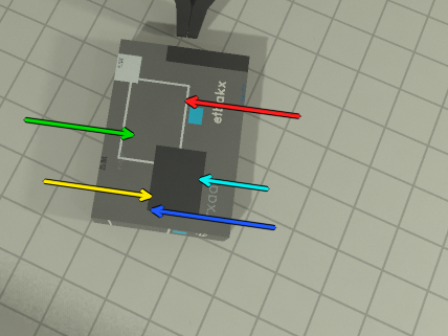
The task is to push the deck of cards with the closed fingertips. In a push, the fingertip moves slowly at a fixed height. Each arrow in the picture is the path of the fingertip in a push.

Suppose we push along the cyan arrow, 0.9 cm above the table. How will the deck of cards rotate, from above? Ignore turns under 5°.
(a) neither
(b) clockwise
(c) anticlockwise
b

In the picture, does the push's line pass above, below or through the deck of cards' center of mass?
Below it

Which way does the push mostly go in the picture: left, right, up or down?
left

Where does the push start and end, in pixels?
From [267, 188] to [201, 179]
